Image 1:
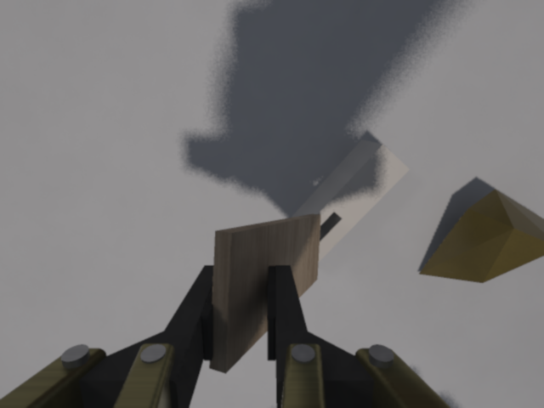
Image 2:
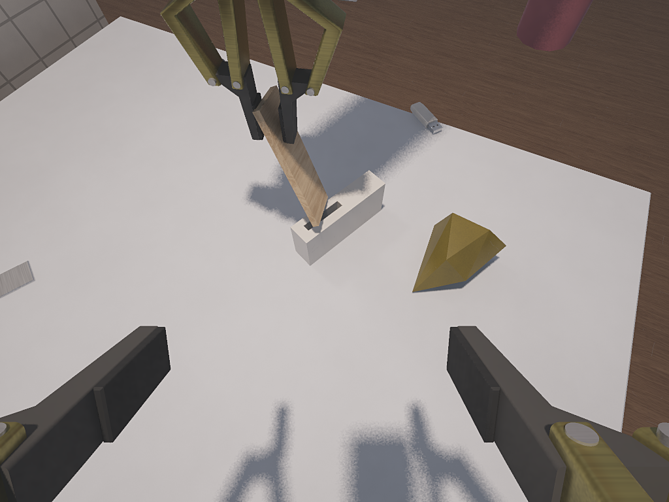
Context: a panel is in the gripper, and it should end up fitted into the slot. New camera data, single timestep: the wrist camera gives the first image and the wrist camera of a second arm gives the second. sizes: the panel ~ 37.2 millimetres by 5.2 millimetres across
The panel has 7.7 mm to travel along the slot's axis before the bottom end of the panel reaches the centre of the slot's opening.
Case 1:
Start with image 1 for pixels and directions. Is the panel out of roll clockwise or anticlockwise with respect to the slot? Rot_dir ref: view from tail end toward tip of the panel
anticlockwise

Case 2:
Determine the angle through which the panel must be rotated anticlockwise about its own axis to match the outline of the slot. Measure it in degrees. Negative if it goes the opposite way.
-40

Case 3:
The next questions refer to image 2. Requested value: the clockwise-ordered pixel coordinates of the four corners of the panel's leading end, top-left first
[322, 198], [328, 197], [318, 226], [313, 227]

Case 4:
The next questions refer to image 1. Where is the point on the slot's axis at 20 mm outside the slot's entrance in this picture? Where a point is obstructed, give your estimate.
[320, 253]

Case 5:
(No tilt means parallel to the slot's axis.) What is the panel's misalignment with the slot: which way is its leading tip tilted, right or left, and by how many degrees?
Right, 16 degrees

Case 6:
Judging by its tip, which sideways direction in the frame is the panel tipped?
Right

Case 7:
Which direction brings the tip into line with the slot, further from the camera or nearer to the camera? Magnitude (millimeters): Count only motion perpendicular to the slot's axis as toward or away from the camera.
nearer, 1 mm

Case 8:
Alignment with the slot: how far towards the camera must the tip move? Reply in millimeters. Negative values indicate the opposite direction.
1

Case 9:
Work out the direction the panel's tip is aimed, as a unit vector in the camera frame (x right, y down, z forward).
[0.38, -0.01, 0.92]

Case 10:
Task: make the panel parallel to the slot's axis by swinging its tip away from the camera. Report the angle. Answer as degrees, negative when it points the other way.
-21

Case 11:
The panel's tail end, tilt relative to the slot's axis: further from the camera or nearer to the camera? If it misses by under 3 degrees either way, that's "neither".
nearer

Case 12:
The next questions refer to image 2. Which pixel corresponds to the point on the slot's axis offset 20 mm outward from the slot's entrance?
[322, 201]

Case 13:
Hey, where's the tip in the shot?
[320, 211]

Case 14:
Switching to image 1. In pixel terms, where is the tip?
[314, 246]

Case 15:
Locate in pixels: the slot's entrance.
[315, 238]

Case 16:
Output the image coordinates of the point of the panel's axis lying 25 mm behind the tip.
[302, 254]

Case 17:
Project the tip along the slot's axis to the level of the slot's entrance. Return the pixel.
[313, 241]

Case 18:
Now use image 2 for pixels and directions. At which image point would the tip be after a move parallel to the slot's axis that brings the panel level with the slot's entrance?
[321, 216]

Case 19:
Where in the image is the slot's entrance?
[323, 215]

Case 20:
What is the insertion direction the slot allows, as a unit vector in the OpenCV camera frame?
[0.01, 0.48, 0.88]

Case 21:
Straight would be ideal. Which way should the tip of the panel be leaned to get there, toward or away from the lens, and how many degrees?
Away from the lens, 19°

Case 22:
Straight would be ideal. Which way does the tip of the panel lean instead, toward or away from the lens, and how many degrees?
Toward the lens, 19°
